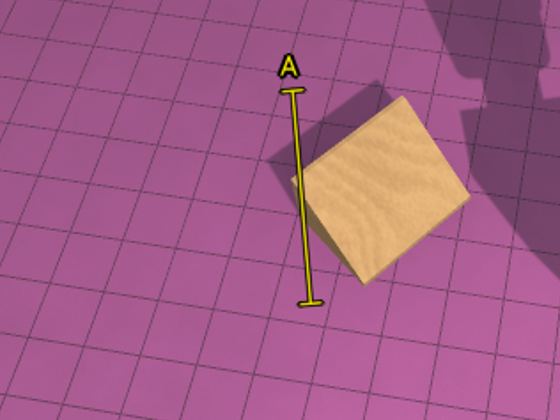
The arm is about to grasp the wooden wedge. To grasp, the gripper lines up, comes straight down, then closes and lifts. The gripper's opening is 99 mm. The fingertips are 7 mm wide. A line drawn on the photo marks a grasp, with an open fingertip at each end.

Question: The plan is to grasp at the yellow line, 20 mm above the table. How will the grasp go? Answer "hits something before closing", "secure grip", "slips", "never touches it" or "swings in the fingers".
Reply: slips
